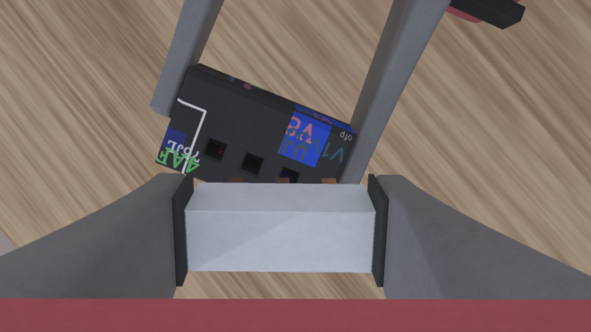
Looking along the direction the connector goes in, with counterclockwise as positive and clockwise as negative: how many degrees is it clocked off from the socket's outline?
22°
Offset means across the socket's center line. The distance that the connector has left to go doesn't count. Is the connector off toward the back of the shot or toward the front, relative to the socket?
Toward the front
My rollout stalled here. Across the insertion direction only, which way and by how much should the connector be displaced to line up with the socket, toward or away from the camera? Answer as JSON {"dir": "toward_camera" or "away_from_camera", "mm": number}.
{"dir": "away_from_camera", "mm": 2}
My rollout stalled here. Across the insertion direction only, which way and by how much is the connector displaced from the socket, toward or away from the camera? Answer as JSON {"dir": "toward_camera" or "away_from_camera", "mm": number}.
{"dir": "toward_camera", "mm": 2}
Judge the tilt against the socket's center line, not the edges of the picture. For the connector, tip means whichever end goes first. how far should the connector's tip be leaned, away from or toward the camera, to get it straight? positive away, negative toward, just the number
+2°
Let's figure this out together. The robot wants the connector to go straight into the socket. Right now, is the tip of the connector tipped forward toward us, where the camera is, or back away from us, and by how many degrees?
Forward toward us, 2 degrees.
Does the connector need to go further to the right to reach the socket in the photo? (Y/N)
N
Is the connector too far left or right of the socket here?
right
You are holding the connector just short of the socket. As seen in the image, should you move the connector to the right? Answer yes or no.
No
